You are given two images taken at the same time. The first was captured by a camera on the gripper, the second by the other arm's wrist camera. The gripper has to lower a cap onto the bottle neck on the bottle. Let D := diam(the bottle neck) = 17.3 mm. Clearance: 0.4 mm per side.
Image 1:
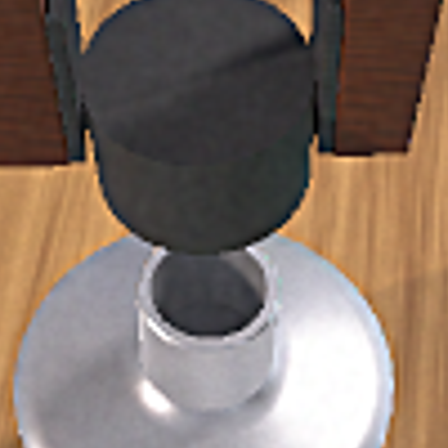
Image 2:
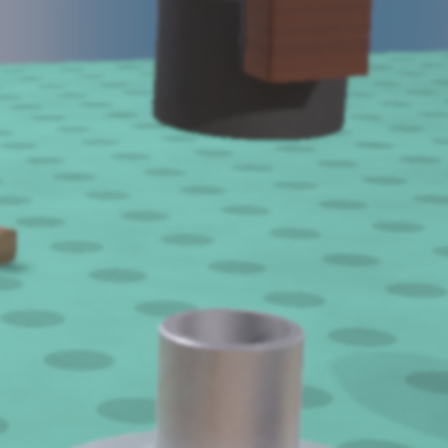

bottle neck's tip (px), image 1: (209, 287)
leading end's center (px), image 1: (205, 167)
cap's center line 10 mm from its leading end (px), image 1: (200, 106)
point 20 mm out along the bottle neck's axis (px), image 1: (211, 190)
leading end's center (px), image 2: (246, 121)
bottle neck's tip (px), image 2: (231, 326)
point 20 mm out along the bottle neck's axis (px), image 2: (237, 162)
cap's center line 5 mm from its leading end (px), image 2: (250, 78)
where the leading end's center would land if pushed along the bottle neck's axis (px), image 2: (238, 328)
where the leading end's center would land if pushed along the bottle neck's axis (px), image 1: (203, 292)

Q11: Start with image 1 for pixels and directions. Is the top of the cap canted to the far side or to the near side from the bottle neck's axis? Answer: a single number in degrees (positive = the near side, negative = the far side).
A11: +1

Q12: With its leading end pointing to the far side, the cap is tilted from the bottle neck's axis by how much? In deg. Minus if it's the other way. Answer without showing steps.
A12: +1

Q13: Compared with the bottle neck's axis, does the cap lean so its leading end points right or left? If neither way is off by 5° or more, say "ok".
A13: ok

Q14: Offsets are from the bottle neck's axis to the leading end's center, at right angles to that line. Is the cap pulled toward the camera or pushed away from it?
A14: pulled

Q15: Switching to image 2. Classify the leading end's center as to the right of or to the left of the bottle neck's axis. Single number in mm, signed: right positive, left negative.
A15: +0.8

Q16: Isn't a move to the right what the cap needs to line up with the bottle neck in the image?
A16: No
